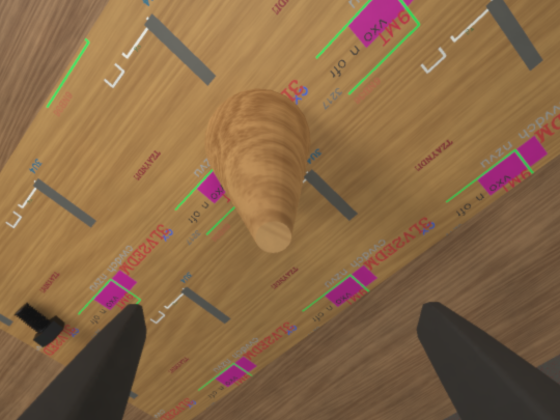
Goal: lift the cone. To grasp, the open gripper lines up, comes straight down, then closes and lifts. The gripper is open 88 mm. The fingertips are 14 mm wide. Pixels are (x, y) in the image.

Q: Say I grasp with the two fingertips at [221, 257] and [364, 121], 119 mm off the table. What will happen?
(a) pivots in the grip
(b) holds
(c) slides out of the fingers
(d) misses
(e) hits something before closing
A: b
